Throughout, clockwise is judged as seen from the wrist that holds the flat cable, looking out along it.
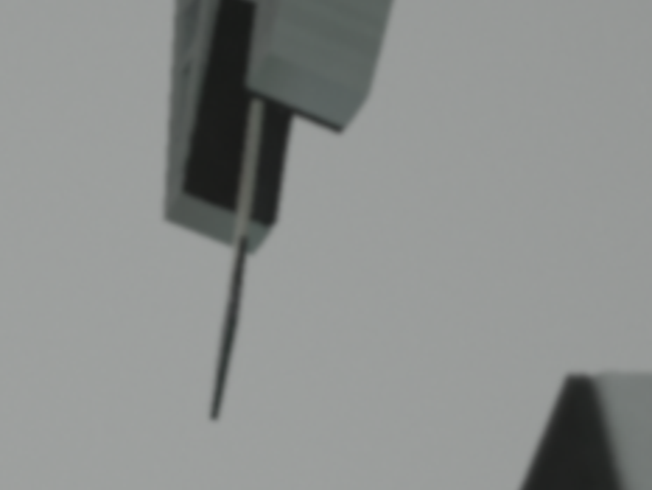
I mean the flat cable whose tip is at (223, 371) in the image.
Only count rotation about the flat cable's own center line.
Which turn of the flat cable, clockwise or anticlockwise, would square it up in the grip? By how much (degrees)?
Anticlockwise, 18 degrees
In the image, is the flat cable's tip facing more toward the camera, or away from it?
Toward
